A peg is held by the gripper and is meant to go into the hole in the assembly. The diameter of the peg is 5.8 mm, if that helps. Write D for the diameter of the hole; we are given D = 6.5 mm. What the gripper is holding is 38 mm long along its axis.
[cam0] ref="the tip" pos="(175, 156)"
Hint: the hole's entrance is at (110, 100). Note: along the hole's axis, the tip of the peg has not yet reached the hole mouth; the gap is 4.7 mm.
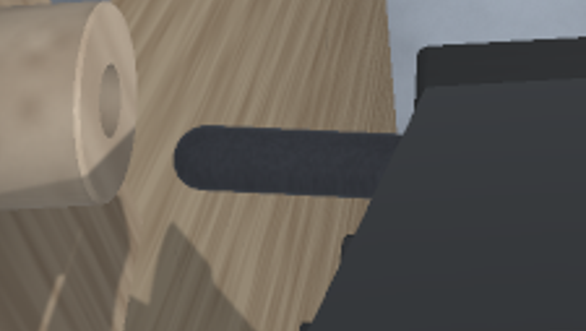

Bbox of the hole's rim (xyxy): [99, 63, 120, 137]
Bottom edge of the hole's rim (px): (109, 137)
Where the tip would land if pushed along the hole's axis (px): (124, 158)
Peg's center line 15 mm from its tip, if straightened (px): (336, 147)
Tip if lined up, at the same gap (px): (162, 97)
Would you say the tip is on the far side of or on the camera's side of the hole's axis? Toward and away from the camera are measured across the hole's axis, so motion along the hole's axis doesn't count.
Far side
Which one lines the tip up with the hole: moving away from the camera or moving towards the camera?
Towards
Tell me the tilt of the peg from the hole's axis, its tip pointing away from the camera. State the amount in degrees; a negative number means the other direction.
2
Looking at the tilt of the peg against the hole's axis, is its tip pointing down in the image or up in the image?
Up
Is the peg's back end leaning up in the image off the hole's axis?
No
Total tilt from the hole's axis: 6°
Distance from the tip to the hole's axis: 6.9 mm
